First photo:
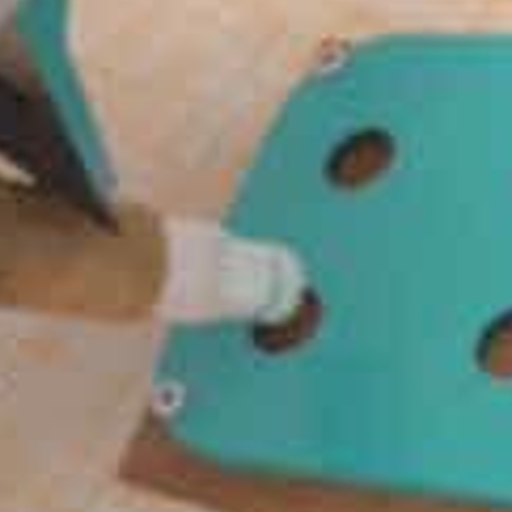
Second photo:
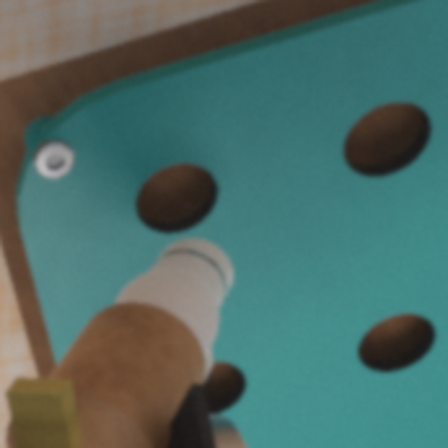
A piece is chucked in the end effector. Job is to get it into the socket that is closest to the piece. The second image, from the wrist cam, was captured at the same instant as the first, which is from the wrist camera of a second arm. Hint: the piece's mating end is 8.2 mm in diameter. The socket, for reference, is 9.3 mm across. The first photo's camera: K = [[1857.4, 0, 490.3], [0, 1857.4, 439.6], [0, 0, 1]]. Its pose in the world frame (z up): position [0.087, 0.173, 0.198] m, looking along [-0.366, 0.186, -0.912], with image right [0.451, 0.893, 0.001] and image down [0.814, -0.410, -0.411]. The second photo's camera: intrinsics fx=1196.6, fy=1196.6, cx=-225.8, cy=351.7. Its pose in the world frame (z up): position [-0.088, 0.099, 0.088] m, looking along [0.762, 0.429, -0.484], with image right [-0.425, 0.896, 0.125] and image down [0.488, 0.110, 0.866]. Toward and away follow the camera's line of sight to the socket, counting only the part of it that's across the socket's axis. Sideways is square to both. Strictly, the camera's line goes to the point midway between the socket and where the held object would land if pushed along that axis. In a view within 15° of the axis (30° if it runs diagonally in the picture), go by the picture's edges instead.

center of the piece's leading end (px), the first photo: (277,285)
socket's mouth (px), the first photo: (286,320)
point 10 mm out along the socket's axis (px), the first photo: (243,269)
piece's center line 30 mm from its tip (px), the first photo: (43,249)
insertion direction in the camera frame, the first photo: [0.38, 0.50, 0.78]
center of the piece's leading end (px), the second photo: (195,270)
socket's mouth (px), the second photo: (176,199)
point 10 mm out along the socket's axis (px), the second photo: (200,247)
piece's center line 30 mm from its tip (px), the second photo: (107,412)
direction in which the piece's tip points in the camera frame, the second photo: [0.52, -0.49, 0.70]
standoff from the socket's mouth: 8 mm
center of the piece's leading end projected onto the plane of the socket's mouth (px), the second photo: (176,229)
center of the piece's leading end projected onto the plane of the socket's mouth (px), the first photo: (313,327)
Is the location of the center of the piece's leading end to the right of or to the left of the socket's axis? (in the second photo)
left
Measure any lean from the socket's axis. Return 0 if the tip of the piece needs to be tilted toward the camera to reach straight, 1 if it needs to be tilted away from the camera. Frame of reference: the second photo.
0
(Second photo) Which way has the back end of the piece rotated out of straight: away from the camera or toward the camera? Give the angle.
Toward the camera, 20°
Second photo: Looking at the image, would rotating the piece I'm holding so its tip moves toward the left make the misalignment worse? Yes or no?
No
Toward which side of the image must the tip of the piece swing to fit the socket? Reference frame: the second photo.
Left
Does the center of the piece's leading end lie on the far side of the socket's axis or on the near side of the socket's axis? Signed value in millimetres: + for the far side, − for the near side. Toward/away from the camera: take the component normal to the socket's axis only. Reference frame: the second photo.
4
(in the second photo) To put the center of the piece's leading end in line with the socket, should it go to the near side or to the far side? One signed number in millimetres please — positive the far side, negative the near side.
-4
